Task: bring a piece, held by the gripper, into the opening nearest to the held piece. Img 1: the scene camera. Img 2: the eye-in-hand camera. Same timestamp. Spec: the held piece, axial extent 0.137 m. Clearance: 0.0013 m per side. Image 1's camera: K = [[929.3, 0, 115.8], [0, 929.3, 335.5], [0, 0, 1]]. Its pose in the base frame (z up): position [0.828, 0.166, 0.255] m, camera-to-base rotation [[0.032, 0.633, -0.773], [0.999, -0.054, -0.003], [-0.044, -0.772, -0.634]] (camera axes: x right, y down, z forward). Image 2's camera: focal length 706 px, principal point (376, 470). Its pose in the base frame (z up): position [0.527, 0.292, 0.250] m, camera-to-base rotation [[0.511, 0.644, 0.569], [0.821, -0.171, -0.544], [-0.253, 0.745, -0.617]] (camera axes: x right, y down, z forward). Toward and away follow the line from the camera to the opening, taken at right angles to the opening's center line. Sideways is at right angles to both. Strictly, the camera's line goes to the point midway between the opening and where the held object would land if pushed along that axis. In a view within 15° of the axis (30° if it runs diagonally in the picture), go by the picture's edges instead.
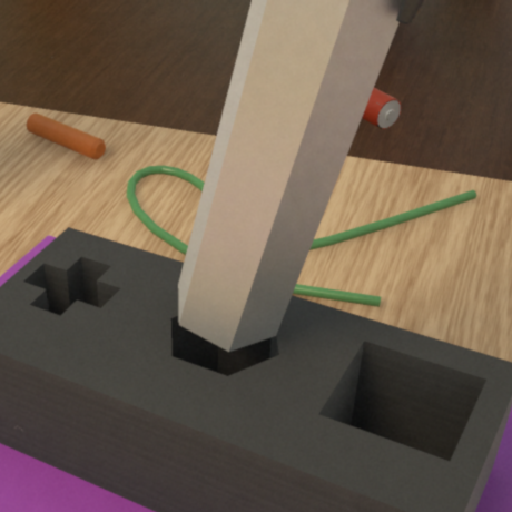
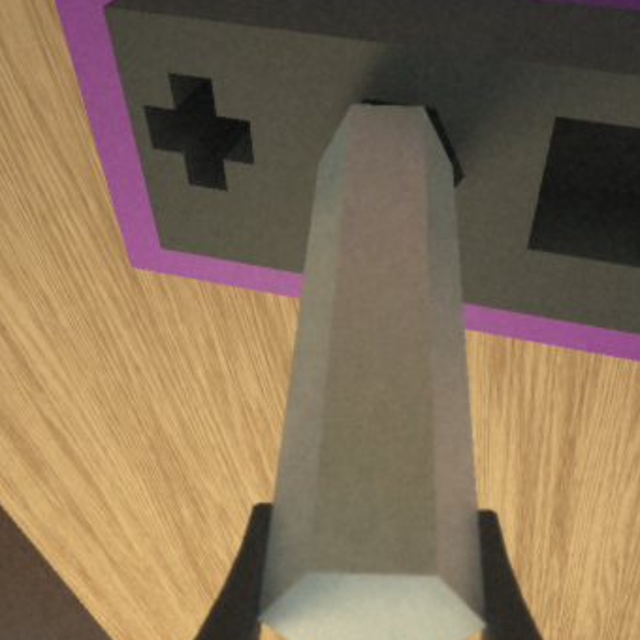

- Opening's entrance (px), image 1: (223, 336)
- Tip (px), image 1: (226, 309)
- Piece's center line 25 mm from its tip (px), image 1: (243, 255)
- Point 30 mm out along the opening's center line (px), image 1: (226, 262)
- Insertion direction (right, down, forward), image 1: [0.04, 0.77, 0.63]
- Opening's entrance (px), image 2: (396, 165)
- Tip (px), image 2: (385, 164)
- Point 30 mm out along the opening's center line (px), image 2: (369, 220)
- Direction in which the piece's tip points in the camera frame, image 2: [0.02, -0.80, 0.60]
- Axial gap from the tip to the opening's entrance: 7.9 mm
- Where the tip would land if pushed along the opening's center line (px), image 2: (392, 150)
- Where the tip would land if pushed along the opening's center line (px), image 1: (225, 328)
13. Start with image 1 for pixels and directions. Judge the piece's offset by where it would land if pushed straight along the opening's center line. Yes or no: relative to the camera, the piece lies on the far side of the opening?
Yes
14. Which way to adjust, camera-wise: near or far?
Near.
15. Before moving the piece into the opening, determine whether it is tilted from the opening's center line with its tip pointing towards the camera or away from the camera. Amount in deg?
8° away
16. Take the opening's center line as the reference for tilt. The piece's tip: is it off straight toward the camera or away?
Away, by 8°.
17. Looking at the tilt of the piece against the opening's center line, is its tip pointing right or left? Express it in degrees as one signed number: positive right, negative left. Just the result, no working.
-11
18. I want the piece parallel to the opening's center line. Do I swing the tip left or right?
Right
